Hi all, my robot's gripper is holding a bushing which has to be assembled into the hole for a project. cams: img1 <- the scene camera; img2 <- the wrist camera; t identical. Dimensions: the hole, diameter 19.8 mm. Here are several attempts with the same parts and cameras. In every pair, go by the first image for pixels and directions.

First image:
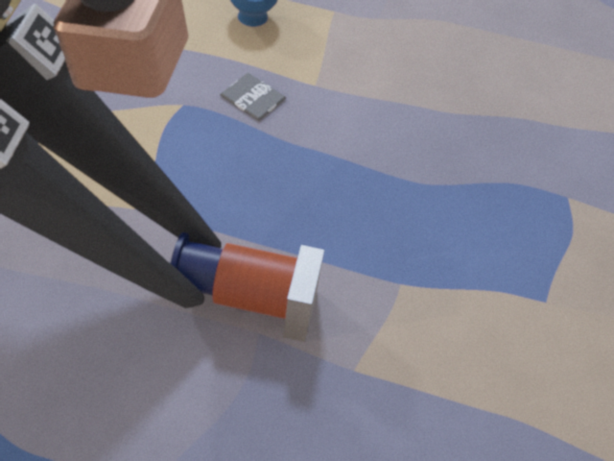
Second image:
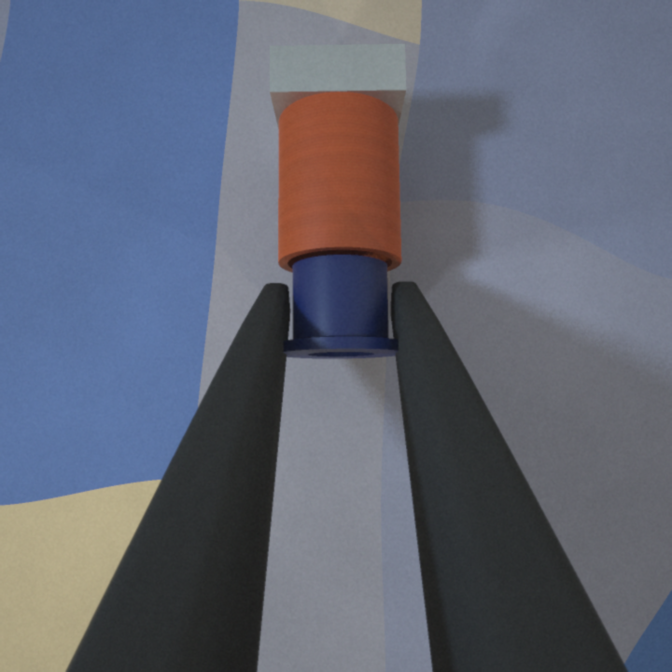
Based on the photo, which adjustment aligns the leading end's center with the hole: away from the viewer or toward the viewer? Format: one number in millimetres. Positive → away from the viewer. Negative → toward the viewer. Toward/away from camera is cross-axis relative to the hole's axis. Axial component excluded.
0.0
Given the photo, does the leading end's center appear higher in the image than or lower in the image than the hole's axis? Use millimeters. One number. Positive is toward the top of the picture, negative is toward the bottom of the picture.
0.0
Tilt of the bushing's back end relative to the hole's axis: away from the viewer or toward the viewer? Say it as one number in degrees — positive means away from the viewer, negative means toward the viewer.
0
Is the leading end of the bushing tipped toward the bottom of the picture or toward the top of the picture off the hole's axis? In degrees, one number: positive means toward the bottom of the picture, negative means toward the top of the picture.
0
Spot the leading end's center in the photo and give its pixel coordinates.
[219, 272]

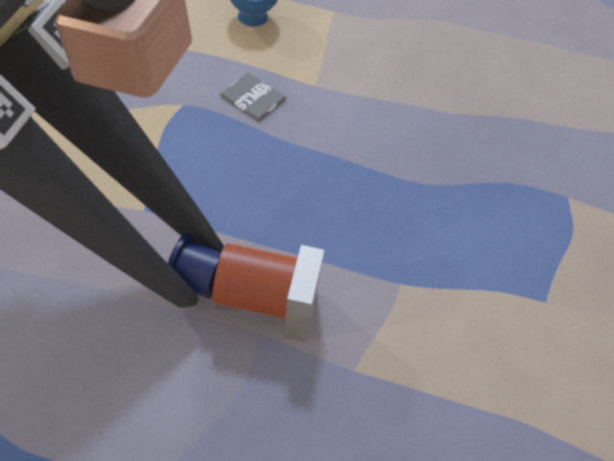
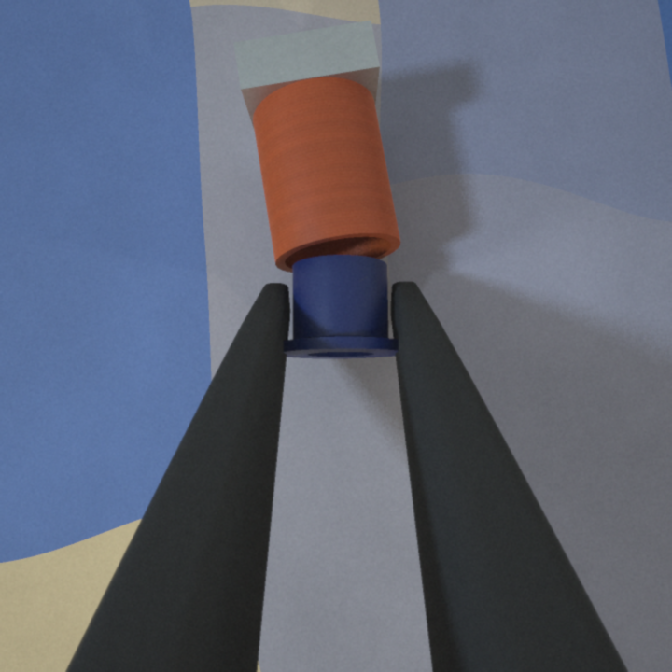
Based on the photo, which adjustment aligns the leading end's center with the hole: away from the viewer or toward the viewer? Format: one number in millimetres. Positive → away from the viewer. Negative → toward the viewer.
-2.6
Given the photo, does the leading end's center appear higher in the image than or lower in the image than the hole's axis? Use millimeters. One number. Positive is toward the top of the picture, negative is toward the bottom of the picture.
-1.7
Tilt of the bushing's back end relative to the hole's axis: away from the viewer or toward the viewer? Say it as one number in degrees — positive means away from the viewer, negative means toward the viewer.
5
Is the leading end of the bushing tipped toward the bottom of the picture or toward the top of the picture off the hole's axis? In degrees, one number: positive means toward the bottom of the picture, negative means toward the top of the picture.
7
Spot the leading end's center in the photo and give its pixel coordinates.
[216, 276]
